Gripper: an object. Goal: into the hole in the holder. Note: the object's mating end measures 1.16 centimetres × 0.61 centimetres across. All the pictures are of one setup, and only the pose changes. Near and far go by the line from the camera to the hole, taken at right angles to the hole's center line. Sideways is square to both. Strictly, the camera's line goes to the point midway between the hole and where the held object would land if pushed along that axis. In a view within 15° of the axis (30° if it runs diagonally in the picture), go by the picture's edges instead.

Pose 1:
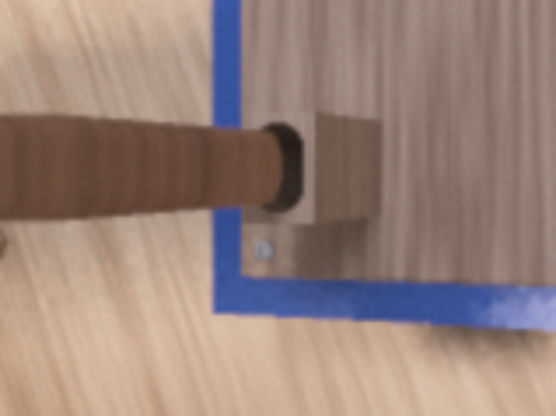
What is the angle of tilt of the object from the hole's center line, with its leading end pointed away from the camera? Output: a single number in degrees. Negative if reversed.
0
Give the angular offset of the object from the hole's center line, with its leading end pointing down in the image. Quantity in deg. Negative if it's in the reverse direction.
0
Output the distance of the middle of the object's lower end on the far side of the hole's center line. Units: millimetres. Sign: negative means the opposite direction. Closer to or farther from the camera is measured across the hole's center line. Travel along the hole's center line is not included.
0.0
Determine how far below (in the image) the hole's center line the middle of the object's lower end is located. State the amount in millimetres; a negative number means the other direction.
0.0
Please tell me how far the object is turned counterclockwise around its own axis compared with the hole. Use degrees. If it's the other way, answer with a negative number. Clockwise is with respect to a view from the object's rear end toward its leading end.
0
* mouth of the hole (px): (277, 167)
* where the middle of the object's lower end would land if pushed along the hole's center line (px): (277, 167)
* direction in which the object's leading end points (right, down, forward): [0.31, 0.00, 0.95]
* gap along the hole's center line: 3.2 mm

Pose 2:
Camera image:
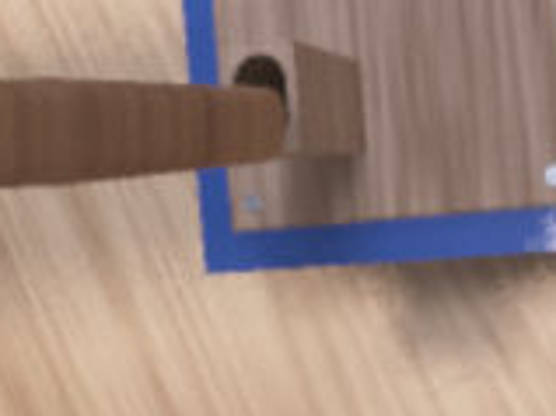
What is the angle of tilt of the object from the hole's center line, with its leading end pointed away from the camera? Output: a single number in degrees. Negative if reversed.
-1
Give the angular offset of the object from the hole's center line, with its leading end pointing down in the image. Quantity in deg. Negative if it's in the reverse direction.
-3
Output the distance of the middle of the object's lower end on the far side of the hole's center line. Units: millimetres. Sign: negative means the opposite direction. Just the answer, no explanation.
-3.9
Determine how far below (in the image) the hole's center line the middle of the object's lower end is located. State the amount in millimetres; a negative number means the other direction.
3.7
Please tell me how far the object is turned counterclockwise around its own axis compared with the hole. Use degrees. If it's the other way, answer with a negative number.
-5
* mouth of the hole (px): (260, 99)
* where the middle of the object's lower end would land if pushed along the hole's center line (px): (280, 125)
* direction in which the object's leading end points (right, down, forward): [0.32, -0.05, 0.95]
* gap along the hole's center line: 2.8 mm

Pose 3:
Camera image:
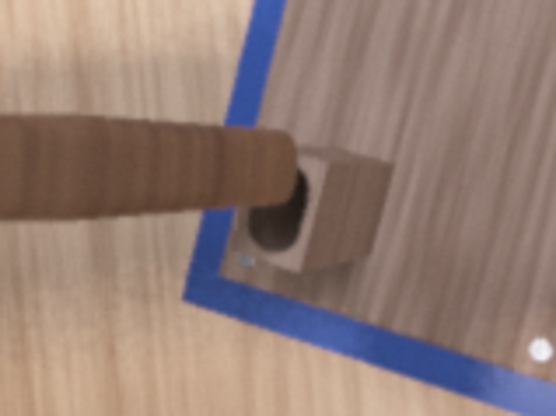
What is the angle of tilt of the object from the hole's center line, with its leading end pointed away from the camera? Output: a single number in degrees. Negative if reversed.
-1
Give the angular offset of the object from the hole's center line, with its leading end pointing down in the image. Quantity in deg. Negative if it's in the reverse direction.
0
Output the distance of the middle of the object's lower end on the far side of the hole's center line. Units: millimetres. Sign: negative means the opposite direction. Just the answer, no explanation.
-1.6
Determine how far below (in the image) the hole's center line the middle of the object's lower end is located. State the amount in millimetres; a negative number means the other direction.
-6.3
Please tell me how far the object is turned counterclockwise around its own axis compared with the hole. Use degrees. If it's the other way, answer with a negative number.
10
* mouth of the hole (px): (278, 207)
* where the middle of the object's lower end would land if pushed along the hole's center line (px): (286, 167)
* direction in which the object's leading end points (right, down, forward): [0.34, 0.00, 0.94]
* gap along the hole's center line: 0.2 mm

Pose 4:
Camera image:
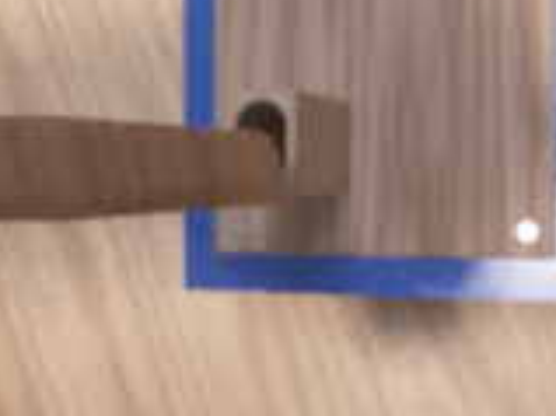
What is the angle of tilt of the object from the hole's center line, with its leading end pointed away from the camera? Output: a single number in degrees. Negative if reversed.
-4
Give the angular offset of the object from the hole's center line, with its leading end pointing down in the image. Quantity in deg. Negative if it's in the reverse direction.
0
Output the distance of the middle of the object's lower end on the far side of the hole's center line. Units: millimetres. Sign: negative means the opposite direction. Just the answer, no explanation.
-5.6
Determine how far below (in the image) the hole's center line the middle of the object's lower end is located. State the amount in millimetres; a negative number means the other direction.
4.0
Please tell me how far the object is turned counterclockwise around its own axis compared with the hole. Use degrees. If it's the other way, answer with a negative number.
16
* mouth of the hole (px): (261, 143)
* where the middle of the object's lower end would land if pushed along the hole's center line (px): (291, 168)
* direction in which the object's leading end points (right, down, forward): [0.31, 0.00, 0.95]
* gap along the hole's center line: 11.5 mm

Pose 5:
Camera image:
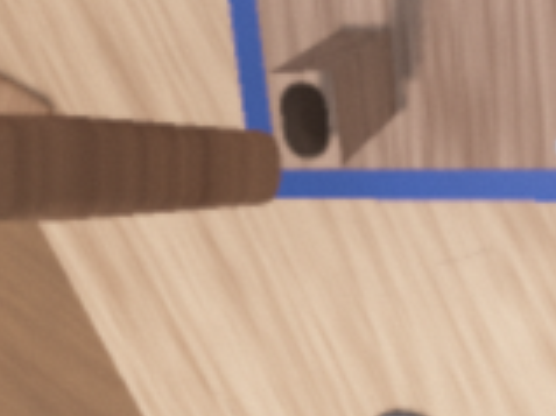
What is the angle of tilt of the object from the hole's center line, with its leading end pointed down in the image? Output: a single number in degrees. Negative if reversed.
18
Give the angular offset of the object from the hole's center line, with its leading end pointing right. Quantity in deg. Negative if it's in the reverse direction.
1
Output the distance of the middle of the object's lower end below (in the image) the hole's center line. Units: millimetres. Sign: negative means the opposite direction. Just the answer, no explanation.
-0.5
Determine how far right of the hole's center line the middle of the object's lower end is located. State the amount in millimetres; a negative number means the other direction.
4.5
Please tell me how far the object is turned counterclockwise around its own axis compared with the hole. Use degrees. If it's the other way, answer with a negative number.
0
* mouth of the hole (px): (304, 120)
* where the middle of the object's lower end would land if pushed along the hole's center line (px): (328, 120)
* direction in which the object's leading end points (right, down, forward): [0.31, 0.00, 0.95]
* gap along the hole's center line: 28.1 mm

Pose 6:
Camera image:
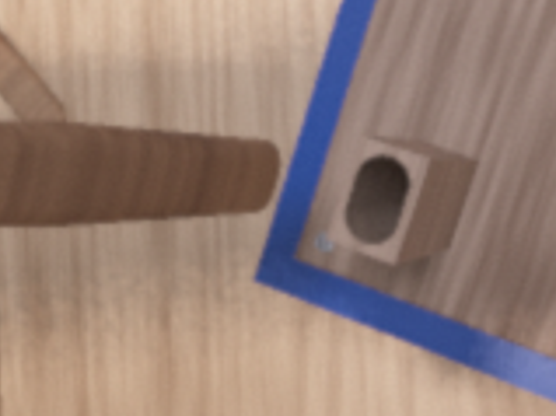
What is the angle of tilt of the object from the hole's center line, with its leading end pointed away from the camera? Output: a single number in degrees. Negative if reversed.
0
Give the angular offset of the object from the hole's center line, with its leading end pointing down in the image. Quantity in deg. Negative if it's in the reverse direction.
1
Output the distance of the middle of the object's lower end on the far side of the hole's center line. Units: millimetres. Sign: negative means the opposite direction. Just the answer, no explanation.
15.5
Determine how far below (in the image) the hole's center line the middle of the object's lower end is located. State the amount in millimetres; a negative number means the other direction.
-4.6
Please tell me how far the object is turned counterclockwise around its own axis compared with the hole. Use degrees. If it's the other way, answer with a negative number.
3
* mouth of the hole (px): (377, 199)
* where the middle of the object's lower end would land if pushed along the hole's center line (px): (285, 176)
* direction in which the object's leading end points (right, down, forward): [0.31, 0.01, 0.95]
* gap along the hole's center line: 7.9 mm

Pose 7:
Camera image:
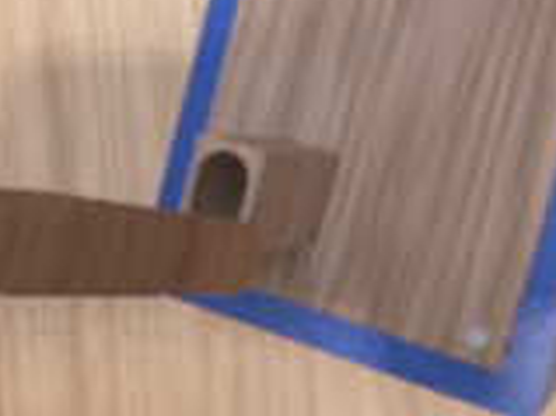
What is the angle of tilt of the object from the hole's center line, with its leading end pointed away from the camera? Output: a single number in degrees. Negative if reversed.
3
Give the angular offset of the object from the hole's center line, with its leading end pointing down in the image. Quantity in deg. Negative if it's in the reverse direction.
6
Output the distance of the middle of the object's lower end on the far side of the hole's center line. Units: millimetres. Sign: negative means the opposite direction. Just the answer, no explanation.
-5.5
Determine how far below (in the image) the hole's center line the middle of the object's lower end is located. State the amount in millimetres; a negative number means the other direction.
10.8
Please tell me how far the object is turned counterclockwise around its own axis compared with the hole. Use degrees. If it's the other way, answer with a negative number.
0
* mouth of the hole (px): (218, 194)
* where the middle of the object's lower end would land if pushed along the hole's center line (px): (257, 257)
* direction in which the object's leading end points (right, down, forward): [0.28, 0.10, 0.95]
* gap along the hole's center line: 4.0 mm

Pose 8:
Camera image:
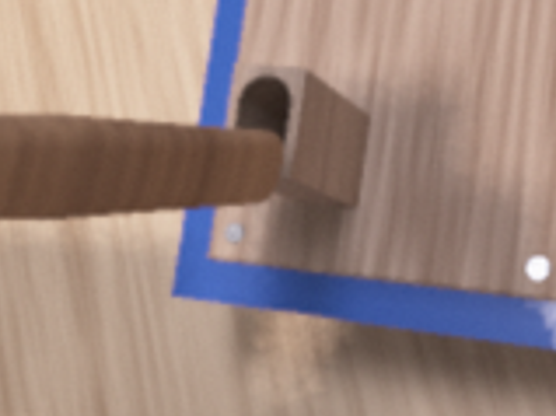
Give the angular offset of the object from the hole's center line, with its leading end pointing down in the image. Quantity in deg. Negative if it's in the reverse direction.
-9
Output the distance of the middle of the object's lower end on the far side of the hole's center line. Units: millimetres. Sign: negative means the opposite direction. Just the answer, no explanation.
-5.4
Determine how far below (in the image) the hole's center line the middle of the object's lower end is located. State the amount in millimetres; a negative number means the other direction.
6.2
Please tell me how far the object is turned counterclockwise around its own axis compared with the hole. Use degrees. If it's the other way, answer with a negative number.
-11
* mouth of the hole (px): (262, 119)
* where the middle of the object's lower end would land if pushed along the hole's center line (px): (272, 168)
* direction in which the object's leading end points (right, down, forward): [0.31, 0.00, 0.95]
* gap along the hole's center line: 0.9 mm
